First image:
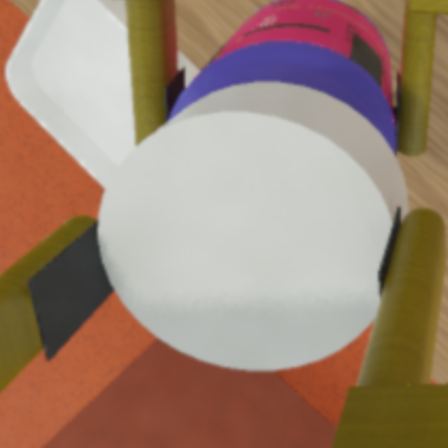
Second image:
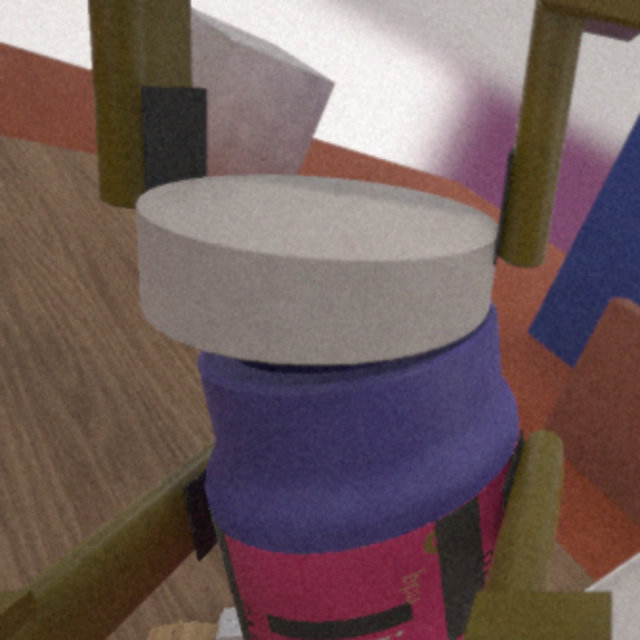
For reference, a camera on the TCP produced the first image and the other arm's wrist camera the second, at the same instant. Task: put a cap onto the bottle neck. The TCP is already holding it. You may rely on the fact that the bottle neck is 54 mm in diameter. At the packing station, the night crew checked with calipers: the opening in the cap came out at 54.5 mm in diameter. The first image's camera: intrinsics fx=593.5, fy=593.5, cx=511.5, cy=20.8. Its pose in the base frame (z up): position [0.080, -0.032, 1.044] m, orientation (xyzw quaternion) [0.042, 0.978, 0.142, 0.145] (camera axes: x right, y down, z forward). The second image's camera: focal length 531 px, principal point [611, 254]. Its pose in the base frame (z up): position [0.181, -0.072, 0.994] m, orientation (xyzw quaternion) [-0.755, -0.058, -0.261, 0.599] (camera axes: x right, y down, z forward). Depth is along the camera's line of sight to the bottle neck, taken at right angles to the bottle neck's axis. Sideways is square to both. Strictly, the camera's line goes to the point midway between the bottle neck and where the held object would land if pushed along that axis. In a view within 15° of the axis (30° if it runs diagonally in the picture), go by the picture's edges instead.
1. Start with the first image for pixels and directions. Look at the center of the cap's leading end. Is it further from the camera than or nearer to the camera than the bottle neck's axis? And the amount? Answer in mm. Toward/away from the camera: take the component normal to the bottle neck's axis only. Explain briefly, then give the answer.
The first image: leading end at [279, 203], bottle neck at [269, 195]
The second image: leading end at [338, 292], bottle neck at [361, 319]
Let g be the gap along the axis, d the offset away from the first image's camera, and s the offset to the right in the first image
s ≈ 2.6 mm
In the first image it looks 1.3 mm out along the axis: 0.51 g + 0.86 d - 0.01 s = 1.3
In the second image it looks 6.0 mm out along the axis: 0.93 g + 0.27 d + 0.24 s = 6.0
Solving: g = 6.4 mm, d = -2.3 mm
Answer: Nearer, 2.3 mm
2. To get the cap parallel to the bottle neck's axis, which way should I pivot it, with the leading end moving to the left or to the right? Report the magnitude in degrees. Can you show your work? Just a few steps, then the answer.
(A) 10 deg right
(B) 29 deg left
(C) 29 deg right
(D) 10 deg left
Leading end at [279, 203]
10 mm back along its center line: [262, 229]
If it were straight, that would be at [271, 228]
The difference has a component of 9.0 px to the left
At about 4.99 px/mm, that's 9.0 / 4.99 = 1.8 mm
Its back end leans asin(1.8 / 10) = 10° that way, so its leading end points to the right
Answer: D
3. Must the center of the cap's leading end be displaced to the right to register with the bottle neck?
No
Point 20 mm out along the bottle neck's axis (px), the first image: [252, 245]
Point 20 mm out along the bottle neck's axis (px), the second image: [347, 223]
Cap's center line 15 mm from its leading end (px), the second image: [342, 218]
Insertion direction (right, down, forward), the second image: [0.00, 0.96, 0.28]
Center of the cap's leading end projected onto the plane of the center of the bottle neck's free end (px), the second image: [342, 322]
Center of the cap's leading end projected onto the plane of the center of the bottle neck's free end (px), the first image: [283, 189]
